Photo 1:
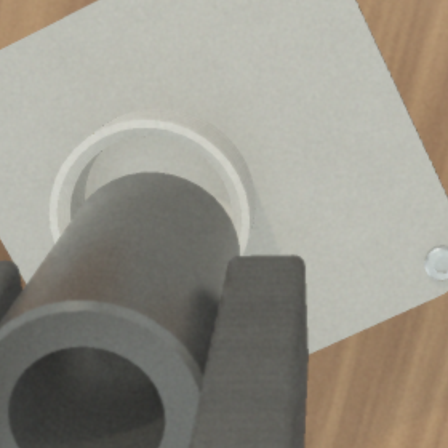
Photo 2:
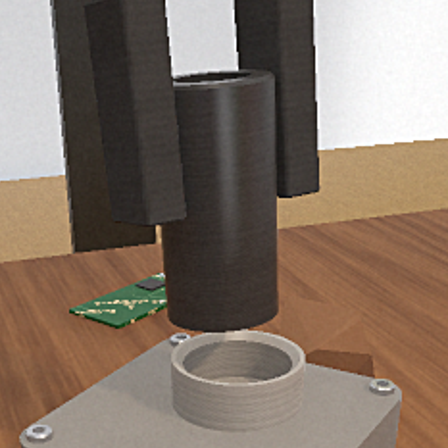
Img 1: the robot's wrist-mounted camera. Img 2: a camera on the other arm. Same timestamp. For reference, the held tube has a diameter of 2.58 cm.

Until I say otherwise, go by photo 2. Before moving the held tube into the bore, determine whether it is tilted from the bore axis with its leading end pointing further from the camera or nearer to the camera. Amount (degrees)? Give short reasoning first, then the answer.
Leading end at (222, 312)
30 mm back along its center line: (216, 178)
If it were straight, that would be at (223, 179)
The difference has a component of 1.0 px further from the camera
At about 1.12 px/mm, that's 1.0 / 1.12 = 0.9 mm
Its tail end leans asin(0.9 / 30) = 2° that way, so its leading end points nearer to the camera
Final answer: nearer, 2°
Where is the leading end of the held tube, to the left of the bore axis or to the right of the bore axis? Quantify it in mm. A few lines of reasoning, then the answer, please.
Leading end at (222, 312), bore at (237, 355)
Gap along the axis ≈ 10.7 mm
Pushed straight in, it lands at (222, 354)
Its miss has a component of 15.2 px to the left
Scale that way ≈ 4.19 px/mm
Offset = 15.2 / 4.19 = 3.6 mm
Final answer: left, 3.6 mm
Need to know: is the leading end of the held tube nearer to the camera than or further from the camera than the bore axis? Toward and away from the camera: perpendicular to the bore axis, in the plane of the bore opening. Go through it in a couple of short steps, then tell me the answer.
Photo 2: leading end at (222, 312), bore at (237, 355)
Photo 1: leading end at (154, 254), bore at (149, 218)
Let g be the gap along the axis, d the offset away from photo 2's camera, and s the offset to the right in photo 2
s ≈ -3.6 mm
In photo 2 it looks 10.1 mm out along the axis: 0.91 g + 0.41 d = 10.1
In photo 1 it looks 4.1 mm out along the axis: 0.31 g + 0.95 d = 4.1
Solving: g = 10.7 mm, d = 0.8 mm
Final answer: further
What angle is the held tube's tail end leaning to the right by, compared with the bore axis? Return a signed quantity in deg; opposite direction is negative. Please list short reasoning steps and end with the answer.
Leading end at (222, 312)
30 mm back along its center line: (216, 178)
If it were straight, that would be at (223, 179)
The difference has a component of 7.7 px to the left
At about 4.67 px/mm, that's 7.7 / 4.67 = 1.6 mm
Its tail end leans asin(1.6 / 30) = 3° that way, so its leading end points to the right
Final answer: -3
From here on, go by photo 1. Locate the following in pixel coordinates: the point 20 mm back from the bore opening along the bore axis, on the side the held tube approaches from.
(124, 255)
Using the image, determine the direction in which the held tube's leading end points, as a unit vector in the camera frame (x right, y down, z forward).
[-0.02, -0.30, 0.95]
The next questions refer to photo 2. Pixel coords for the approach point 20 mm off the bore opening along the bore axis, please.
(239, 274)
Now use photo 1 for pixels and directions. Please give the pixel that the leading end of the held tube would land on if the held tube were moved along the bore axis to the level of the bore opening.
(165, 235)
